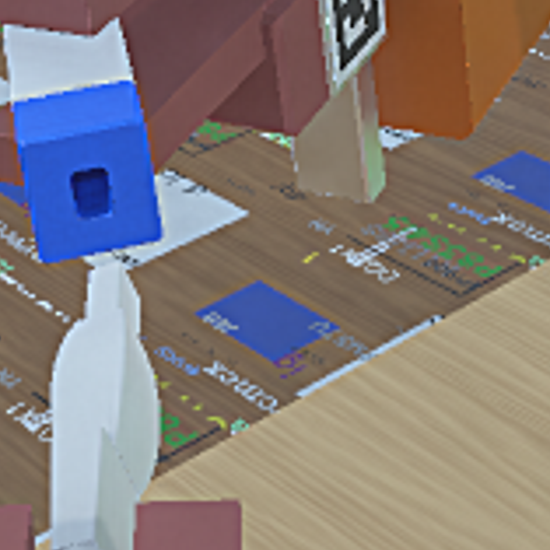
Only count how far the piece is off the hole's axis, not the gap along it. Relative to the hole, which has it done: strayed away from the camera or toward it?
toward
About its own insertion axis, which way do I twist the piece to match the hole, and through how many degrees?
Clockwise, through 14 degrees.
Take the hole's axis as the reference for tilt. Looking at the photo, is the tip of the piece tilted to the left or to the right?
To the right.
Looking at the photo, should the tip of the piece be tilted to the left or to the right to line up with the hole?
To the left.
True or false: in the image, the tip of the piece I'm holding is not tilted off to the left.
True
